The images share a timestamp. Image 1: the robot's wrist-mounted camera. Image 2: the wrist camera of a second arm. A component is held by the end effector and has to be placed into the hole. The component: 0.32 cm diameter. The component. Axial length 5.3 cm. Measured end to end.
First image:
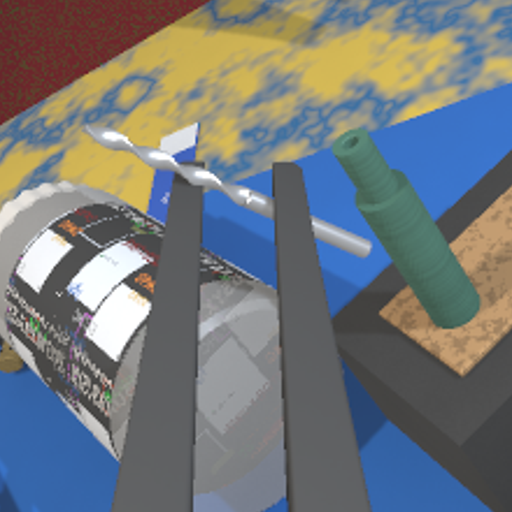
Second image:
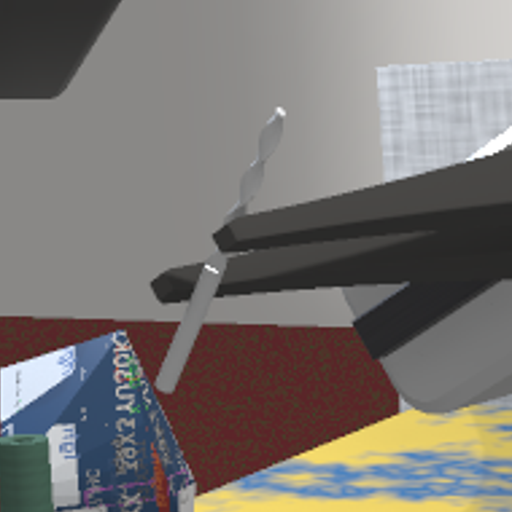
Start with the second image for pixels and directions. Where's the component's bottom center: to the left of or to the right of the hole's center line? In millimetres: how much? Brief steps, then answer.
Bottom at (163, 388), hole at (22, 439)
Gap along the axis ≈ 2.1 mm
Pushed straight in, it lands at (164, 400)
Its miss has a component of 144.4 px to the right
Scale that way ≈ 6.33 px/mm
Offset = 144.4 / 6.33 = 22.8 mm
=> right, 22.8 mm

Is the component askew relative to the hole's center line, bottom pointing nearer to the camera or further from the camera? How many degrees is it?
further, 22 degrees

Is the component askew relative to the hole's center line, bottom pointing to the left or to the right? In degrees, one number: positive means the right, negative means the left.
-23

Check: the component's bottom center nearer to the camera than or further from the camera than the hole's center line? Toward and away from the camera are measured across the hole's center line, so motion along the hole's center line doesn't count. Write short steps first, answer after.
The second image: bottom at (163, 388), hole at (22, 439)
The first image: bottom at (367, 250), hole at (349, 142)
Let g be the gap along the axis, d the offset away from the second image's camera, and s the offset to the right in the second image
s ≈ 22.8 mm
In the second image it looks 6.9 mm out along the axis: 0.98 g + 0.18 d - 0.01 s = 6.9
In the first image it looks -17.5 mm out along the axis: 0.84 g - 0.49 d - 0.26 s = -17.5
Solving: g = 2.2 mm, d = 27.4 mm
=> further
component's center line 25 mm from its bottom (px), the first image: (240, 195)
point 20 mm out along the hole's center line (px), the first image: (303, 68)
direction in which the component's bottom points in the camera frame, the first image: [0.87, 0.40, 0.28]
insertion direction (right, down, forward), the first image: [0.49, 0.71, 0.50]
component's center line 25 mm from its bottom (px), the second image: (217, 262)
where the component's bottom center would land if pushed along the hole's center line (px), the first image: (372, 257)
